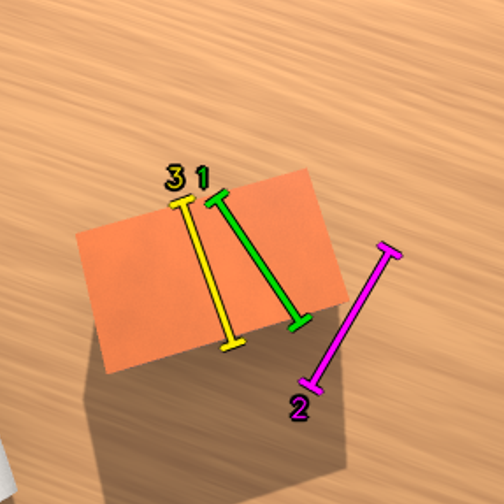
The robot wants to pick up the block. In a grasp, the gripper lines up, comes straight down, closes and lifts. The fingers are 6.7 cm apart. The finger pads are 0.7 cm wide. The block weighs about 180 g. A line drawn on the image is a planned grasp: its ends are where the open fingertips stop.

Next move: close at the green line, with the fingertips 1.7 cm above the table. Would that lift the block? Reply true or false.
true
